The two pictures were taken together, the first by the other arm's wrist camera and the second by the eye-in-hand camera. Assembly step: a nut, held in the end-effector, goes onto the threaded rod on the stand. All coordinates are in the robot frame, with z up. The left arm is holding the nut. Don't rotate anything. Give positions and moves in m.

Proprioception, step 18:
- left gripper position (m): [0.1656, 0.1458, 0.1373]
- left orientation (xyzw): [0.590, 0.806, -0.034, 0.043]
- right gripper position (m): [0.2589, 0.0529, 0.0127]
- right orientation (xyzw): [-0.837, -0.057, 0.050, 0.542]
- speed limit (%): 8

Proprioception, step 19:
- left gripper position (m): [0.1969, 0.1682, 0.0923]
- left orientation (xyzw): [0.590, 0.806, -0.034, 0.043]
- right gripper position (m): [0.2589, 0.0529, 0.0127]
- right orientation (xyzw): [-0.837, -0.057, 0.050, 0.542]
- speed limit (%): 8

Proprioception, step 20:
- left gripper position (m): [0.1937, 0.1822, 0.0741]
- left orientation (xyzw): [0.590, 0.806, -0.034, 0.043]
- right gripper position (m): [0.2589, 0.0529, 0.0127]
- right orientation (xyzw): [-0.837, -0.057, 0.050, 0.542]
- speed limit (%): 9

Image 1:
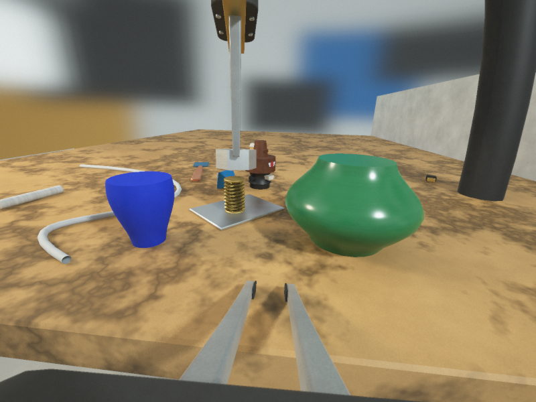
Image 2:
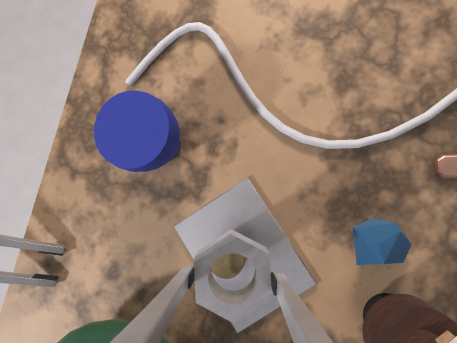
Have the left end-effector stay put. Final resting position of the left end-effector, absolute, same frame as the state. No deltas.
[0.1937, 0.1822, 0.0741]

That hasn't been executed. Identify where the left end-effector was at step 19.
[0.1969, 0.1682, 0.0923]
